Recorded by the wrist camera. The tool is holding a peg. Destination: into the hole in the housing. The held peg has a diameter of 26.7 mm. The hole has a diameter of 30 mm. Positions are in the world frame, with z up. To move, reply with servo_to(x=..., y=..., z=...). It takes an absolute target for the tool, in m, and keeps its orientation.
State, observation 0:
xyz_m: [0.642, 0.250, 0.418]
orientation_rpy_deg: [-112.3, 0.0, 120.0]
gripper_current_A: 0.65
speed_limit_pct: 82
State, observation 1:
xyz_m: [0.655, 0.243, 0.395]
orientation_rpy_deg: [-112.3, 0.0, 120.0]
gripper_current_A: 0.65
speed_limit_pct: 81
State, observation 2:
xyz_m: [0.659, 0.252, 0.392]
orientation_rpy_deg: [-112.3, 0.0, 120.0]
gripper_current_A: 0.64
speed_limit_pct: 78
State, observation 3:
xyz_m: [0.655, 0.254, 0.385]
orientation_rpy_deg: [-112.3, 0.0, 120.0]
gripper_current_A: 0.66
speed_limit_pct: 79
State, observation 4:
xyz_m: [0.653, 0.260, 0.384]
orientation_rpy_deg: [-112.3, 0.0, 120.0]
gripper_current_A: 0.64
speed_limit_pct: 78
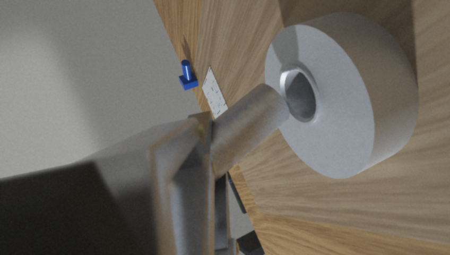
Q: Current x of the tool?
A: 0.653 m
